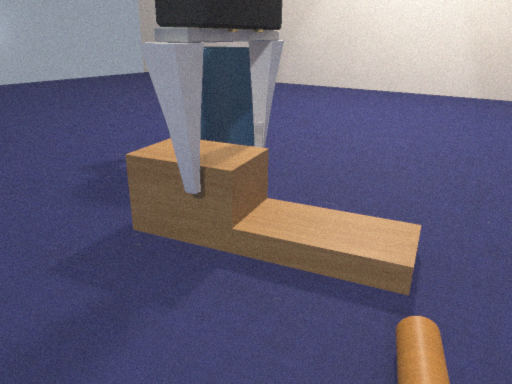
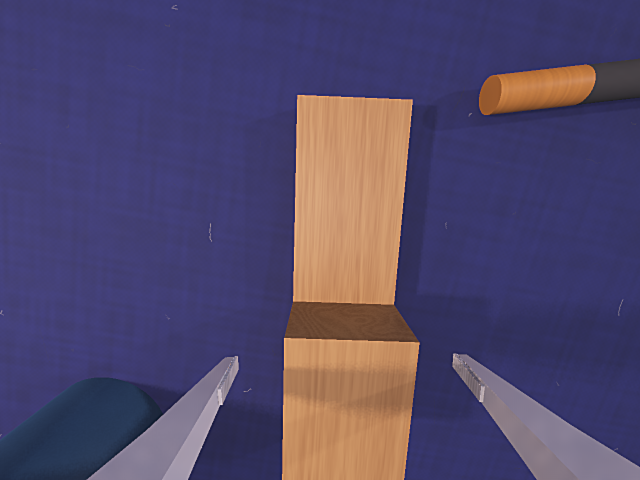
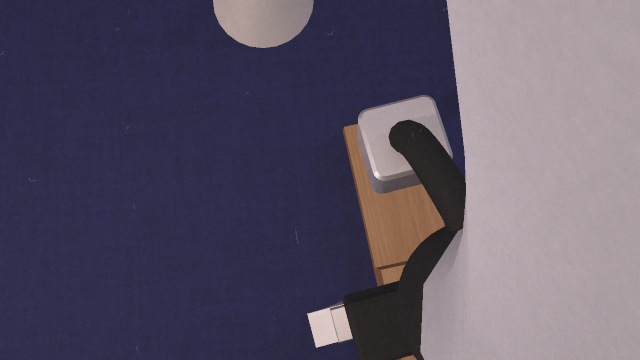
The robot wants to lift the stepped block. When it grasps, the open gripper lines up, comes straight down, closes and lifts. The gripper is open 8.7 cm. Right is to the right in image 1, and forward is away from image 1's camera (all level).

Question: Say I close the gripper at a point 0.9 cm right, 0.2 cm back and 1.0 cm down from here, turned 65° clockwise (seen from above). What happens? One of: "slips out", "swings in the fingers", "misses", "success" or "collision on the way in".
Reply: collision on the way in
